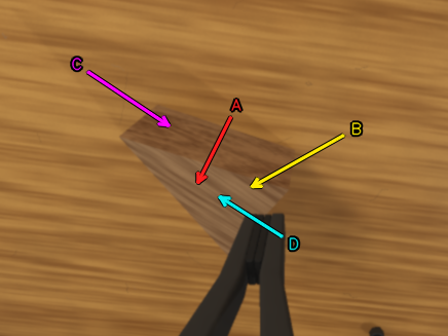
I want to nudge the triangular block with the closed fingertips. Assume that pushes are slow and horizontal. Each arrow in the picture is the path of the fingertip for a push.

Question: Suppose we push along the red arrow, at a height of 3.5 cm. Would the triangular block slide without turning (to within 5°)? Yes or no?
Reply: No
